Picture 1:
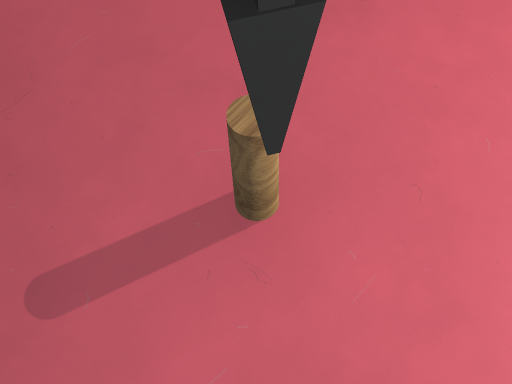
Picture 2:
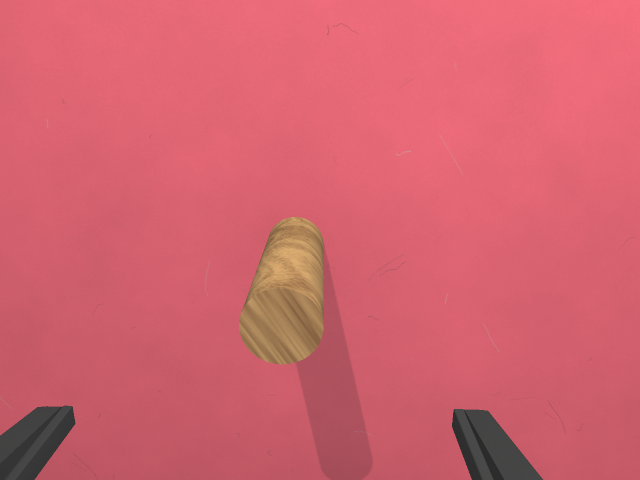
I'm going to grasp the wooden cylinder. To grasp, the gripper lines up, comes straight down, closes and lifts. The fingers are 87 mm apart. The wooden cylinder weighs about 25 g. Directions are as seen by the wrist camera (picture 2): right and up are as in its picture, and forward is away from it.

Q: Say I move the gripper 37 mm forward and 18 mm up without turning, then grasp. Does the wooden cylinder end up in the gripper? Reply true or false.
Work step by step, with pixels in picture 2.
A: Open fingertips: (136, 313) and (421, 315)
Their height above the table: 79 mm
Way in: clear.
The fingers overlap it by 3 mm from their tips.
Width at the pads: 25 mm
Once gripped, the pads press on it about 5° from head-on.
Weight: about 25 g
Center of mass: (289, 276), 3 mm horizontally from the middle of where it's gripped
The pads can hold that.
Answer: true
